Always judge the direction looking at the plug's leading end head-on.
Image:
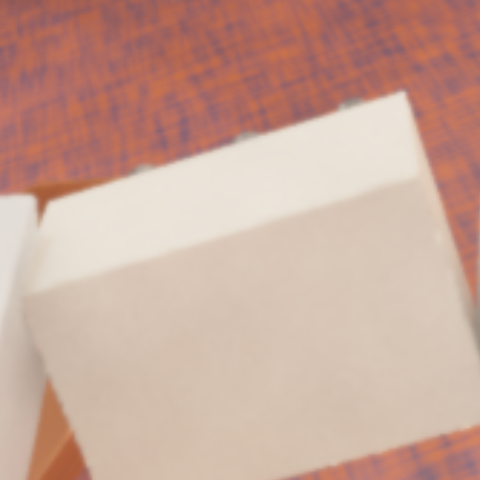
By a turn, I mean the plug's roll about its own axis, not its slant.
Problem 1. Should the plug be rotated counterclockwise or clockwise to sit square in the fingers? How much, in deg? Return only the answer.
counterclockwise, 18.3°
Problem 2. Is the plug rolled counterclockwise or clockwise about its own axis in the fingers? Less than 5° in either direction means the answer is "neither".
clockwise
